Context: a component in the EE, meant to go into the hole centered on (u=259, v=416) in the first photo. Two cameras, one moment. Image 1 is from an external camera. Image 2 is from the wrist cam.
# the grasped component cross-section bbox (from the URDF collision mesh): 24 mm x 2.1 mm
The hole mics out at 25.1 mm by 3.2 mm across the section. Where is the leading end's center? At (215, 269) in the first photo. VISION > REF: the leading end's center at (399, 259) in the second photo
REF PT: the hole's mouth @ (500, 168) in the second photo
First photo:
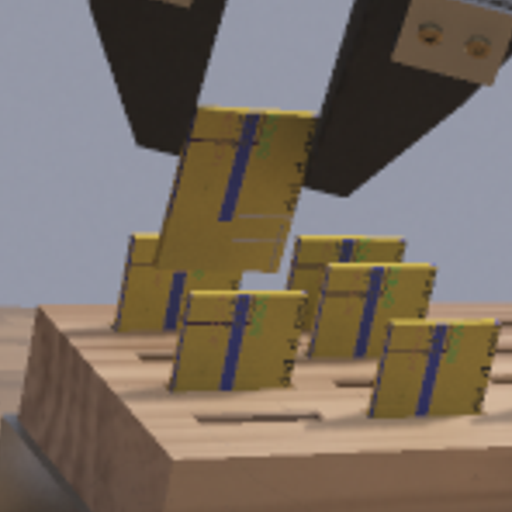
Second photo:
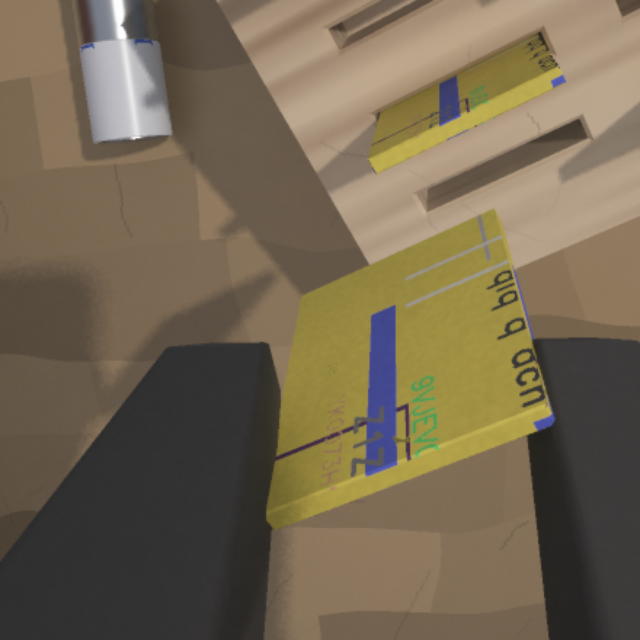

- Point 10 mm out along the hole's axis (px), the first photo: (269, 368)
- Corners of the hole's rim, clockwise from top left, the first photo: (193, 414), (316, 411), (323, 418), (200, 422)
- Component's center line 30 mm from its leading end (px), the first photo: (255, 120)
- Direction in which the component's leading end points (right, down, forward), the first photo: [-0.31, 0.86, 0.41]
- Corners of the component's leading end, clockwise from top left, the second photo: (301, 295), (494, 207), (502, 222), (310, 308)
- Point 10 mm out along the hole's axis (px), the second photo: (506, 192)
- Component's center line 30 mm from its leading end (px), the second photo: (402, 453)
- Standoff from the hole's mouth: 27.8 mm
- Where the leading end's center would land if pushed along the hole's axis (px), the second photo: (408, 177)
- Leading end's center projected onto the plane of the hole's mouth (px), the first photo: (188, 407)
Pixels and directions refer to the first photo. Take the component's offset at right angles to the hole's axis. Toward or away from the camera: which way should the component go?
Away from the camera
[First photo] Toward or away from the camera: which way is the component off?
Toward the camera
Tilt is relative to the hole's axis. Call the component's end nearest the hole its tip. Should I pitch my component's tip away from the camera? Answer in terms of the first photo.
No.
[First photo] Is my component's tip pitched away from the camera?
Yes.
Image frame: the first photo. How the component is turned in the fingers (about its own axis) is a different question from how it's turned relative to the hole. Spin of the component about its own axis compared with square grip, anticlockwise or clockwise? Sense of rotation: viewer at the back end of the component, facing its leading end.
Anticlockwise
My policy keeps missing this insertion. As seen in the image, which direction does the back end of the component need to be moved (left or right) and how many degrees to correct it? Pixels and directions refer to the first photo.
Left, 3 degrees
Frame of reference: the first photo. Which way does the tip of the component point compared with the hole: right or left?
Left
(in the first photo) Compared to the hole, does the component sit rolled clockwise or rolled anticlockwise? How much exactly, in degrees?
0 degrees
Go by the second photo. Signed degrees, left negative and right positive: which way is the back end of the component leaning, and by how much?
+3°
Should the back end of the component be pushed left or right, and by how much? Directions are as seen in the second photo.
Left, 3°
